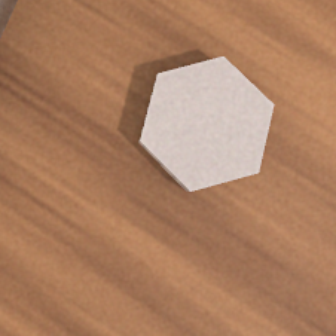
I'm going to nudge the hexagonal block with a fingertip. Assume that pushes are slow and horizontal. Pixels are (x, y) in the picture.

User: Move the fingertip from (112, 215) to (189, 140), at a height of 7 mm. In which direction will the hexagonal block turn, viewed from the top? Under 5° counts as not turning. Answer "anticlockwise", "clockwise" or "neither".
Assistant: neither
